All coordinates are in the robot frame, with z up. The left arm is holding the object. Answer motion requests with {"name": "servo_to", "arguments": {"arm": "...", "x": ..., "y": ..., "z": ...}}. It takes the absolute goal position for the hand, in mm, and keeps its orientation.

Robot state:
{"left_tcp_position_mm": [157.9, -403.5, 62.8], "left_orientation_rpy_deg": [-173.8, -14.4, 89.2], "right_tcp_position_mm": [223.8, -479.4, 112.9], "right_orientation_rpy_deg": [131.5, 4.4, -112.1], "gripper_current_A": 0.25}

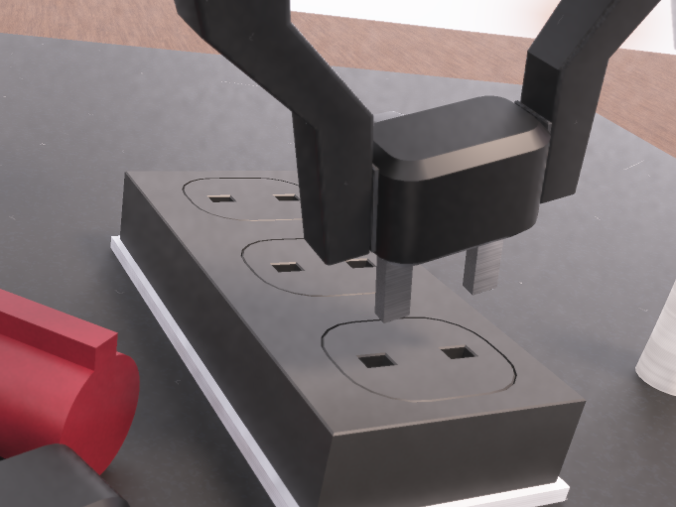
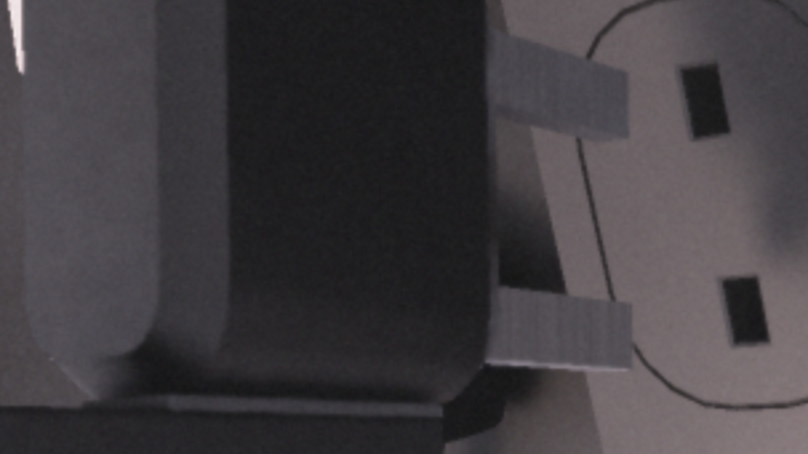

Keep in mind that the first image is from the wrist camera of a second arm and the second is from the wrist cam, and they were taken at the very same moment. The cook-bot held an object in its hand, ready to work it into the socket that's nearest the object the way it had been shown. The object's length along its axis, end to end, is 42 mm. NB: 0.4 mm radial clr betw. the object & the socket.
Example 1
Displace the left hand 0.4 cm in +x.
{"name": "servo_to", "arguments": {"arm": "left", "x": 161.9, "y": -403.5, "z": 62.8}}
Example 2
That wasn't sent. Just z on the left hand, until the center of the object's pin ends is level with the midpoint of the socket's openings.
{"name": "servo_to", "arguments": {"arm": "left", "x": 157.9, "y": -403.5, "z": 48.6}}
